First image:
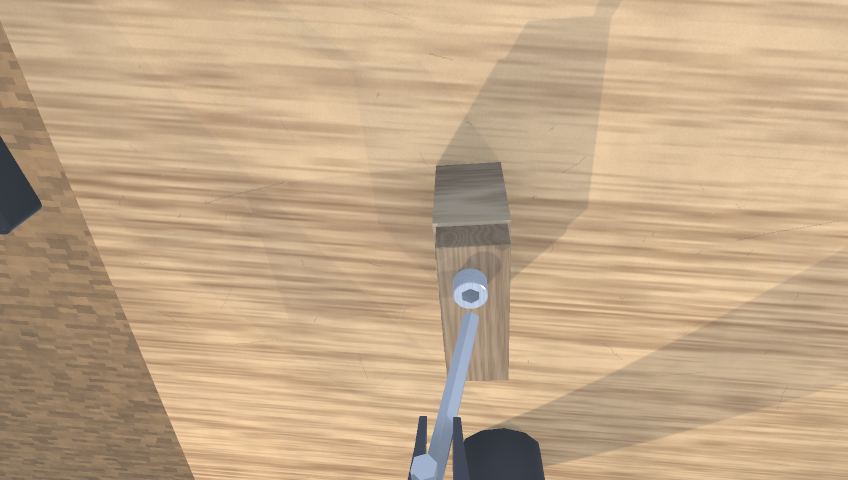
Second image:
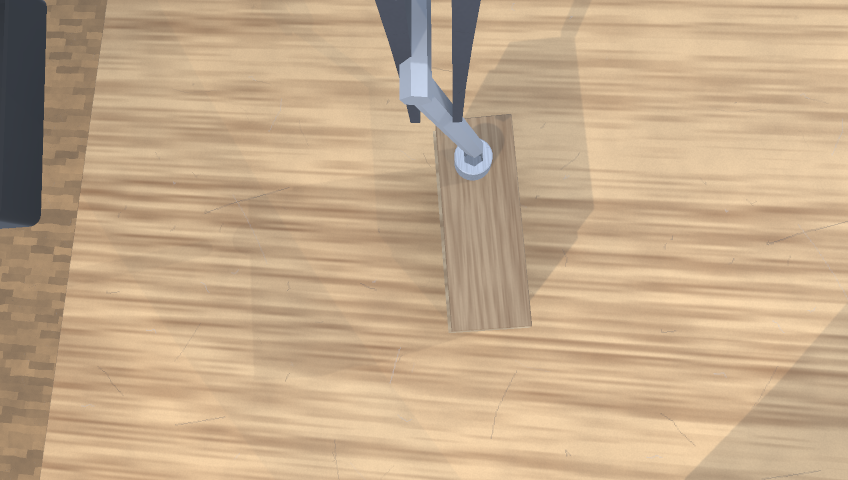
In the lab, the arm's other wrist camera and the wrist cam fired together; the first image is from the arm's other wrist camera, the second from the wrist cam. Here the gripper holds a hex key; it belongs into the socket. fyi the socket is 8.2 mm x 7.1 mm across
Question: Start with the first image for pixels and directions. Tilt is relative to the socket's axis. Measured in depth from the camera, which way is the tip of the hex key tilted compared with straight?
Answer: Toward the camera
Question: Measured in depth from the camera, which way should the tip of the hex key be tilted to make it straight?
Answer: Away from the camera
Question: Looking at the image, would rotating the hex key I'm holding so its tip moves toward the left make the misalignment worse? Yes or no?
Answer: No
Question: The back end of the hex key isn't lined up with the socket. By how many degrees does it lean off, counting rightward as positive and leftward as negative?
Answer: -12.3°
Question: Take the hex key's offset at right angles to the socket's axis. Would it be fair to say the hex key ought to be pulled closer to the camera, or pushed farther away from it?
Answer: pulled
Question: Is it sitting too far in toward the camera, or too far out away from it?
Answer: Too far out away from it
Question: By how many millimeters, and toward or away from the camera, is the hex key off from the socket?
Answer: 0.7 mm away from the camera.
